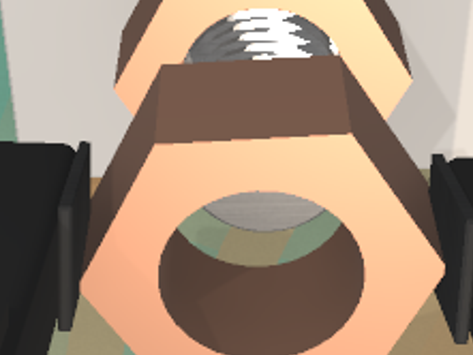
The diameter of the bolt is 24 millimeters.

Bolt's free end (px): (266, 163)
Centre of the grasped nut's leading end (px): (258, 189)
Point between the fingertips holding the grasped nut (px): (258, 202)
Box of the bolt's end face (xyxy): [186, 92, 346, 230]
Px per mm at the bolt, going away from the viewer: 6.4
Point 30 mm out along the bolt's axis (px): (272, 294)
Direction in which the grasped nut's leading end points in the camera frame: [0.01, -0.53, 0.85]
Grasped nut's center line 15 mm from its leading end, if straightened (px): (260, 253)
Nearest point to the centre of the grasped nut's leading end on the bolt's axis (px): (267, 184)
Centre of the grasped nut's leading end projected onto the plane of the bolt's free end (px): (257, 168)
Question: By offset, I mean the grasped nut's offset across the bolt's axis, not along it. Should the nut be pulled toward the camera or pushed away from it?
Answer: pulled
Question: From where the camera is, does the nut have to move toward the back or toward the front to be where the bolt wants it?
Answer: front
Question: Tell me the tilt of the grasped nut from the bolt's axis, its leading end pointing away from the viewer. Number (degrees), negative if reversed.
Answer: 0
